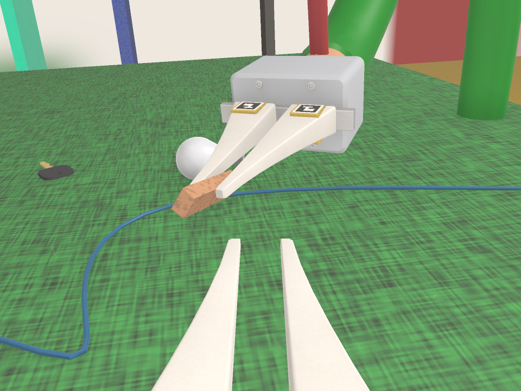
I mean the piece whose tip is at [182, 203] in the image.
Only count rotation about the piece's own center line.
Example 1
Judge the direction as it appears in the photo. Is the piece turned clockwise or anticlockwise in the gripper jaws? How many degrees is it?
Clockwise, 31°
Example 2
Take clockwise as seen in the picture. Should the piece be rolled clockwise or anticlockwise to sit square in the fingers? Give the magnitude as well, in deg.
Anticlockwise, 31°
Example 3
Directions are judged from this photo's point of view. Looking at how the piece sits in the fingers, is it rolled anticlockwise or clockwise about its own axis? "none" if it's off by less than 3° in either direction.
Clockwise
